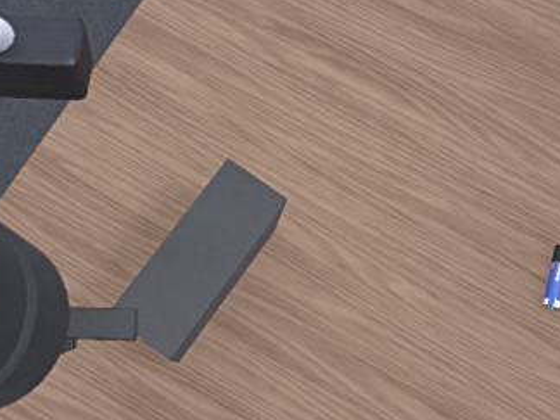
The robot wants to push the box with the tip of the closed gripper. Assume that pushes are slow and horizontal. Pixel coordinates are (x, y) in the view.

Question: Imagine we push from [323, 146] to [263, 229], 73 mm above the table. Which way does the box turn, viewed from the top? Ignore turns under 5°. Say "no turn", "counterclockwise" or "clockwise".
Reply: clockwise
